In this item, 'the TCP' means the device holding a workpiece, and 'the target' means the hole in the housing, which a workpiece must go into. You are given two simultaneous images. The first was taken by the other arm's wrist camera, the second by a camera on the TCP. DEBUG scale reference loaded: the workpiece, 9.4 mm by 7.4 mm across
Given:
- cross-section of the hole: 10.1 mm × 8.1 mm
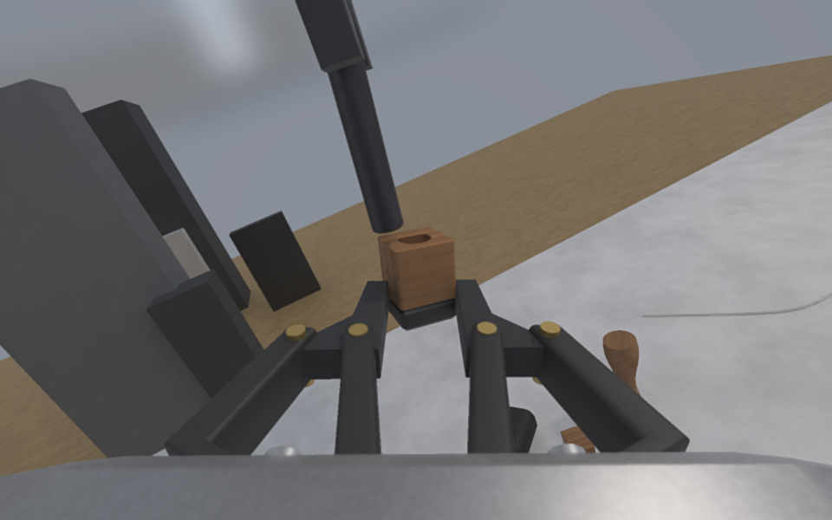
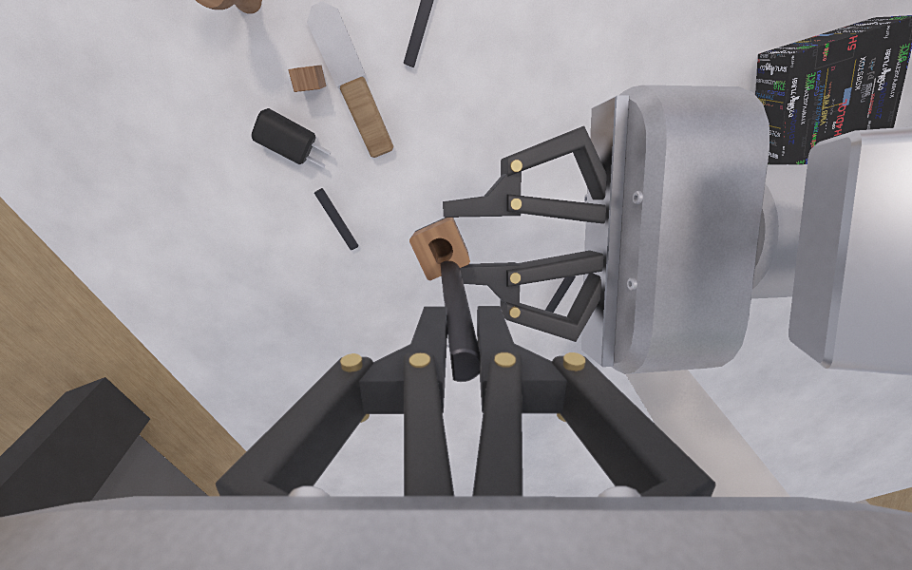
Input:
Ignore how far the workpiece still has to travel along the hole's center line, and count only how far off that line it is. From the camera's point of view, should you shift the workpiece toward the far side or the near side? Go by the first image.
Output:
The far side
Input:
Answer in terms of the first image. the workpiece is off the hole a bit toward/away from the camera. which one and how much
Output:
toward, 3 mm
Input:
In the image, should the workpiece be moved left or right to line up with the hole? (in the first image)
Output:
Right
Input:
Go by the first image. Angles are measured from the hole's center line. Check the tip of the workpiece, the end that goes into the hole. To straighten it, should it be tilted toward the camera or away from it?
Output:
Toward the camera
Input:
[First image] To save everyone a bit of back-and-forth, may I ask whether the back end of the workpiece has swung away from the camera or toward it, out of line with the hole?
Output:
Toward
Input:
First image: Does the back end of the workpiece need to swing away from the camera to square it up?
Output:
Yes
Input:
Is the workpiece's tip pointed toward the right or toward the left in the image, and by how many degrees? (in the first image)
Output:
Toward the right, 9°
